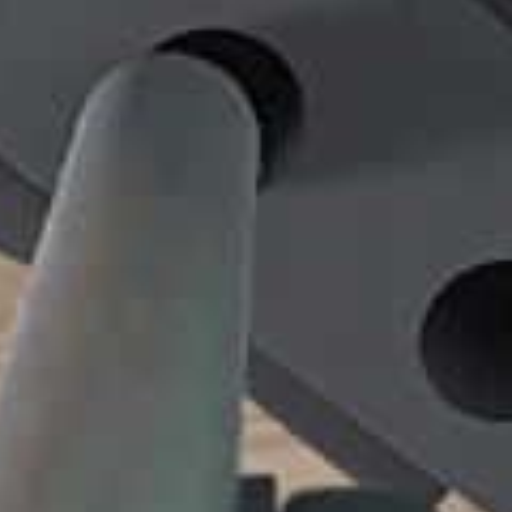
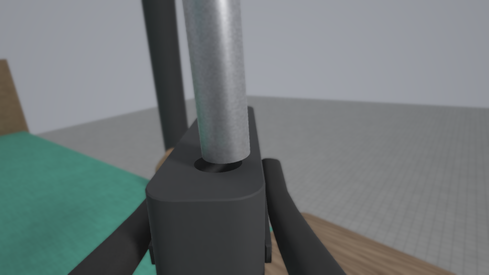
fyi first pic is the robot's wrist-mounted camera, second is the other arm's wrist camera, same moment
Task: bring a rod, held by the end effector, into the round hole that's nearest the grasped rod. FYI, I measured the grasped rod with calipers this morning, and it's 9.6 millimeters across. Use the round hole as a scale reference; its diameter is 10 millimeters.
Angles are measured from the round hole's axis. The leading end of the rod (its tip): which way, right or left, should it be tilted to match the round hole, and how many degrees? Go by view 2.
Left, 3°
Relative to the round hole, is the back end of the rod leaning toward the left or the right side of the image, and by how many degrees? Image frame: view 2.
Toward the left side, 3 degrees
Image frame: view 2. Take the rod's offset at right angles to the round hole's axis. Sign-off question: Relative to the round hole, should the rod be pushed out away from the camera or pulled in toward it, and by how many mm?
Out away from the camera, 1.7 mm
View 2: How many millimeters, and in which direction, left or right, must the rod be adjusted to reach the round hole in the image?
1.7 mm, left
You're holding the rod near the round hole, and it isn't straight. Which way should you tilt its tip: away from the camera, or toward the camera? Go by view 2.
toward
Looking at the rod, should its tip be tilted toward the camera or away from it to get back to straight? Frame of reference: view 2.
toward
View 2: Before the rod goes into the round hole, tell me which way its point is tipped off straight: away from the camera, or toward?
Away
